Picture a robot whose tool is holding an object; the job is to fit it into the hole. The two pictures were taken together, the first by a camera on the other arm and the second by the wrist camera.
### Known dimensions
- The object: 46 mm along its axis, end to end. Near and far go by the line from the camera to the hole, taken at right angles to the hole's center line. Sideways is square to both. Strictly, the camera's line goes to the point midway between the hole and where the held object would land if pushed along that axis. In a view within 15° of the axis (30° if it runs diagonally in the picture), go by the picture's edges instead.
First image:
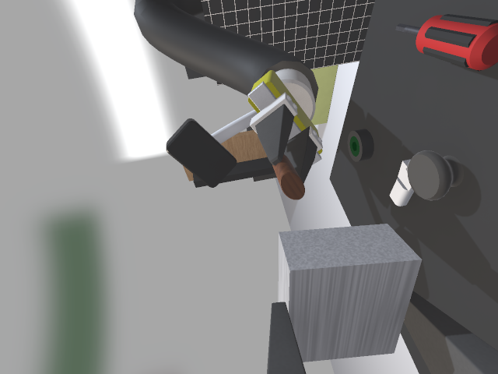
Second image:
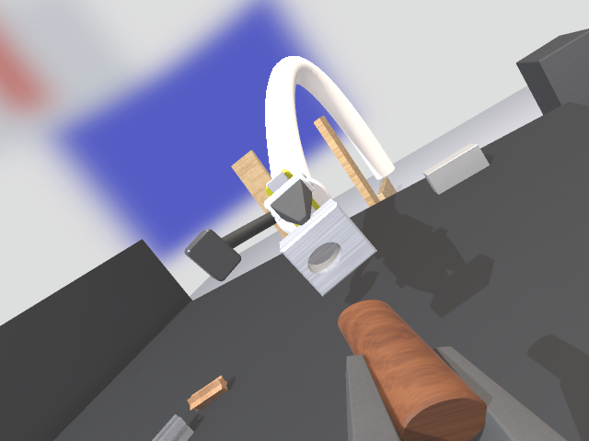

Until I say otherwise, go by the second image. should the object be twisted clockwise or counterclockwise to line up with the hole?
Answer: counterclockwise
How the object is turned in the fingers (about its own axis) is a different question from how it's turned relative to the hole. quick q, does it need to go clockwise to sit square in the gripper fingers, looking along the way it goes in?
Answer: yes
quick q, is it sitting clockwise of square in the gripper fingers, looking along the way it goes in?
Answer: no
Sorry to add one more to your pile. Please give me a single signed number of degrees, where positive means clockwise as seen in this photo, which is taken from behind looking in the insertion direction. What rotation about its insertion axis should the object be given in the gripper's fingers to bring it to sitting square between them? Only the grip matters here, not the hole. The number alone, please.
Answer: 6
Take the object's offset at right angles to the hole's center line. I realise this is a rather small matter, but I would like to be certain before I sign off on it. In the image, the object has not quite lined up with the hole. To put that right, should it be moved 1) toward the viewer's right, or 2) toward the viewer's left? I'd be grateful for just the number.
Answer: 2
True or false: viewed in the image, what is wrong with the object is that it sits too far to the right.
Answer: True
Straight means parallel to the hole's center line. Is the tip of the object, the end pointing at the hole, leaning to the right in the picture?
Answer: No
